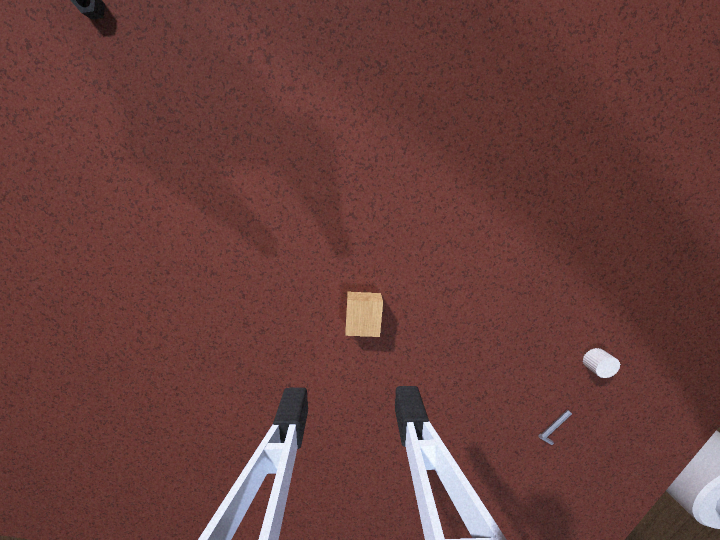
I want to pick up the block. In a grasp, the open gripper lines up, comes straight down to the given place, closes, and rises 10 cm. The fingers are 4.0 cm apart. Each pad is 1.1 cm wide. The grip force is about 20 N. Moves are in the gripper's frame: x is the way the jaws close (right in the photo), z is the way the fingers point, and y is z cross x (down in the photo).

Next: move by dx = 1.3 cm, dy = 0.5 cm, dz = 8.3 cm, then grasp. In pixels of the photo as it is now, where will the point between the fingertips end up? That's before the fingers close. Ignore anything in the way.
(368, 323)

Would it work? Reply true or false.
false

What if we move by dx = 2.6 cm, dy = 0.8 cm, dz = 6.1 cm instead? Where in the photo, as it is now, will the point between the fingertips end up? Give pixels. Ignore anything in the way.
(390, 341)

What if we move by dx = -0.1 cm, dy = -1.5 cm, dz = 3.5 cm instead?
(349, 331)

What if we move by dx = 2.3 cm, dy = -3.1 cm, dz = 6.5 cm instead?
(386, 285)

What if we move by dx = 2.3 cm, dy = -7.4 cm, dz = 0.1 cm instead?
(411, 239)

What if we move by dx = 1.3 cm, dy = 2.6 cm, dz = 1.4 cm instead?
(375, 419)

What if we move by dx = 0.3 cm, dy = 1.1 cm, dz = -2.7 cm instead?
(360, 476)
